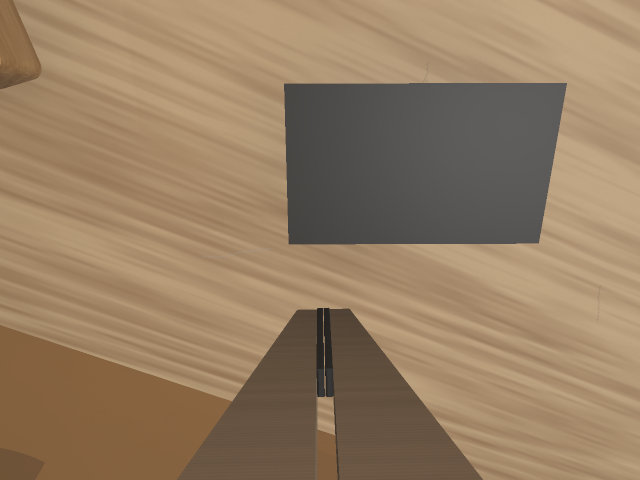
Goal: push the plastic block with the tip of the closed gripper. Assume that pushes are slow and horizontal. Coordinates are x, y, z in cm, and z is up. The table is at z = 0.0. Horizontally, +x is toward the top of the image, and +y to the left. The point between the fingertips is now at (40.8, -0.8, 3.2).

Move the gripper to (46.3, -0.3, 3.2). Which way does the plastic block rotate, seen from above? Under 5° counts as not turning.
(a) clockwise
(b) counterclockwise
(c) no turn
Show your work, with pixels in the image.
The push goes from (323, 318) to (304, 137).
In the image, it goes mostly up.
The center of mass is at (403, 161). Projected to the push's height, it's at (413, 165).
The push's line passes left of the center of mass.
Pushing up, left of the center of mass, turns it clockwise.
Answer: a

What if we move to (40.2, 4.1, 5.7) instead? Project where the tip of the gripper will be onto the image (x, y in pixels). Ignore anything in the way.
(132, 387)

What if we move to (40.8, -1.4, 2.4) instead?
(339, 306)

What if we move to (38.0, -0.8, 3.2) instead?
(323, 390)

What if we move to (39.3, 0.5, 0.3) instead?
(290, 315)

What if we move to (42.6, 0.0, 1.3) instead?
(298, 246)
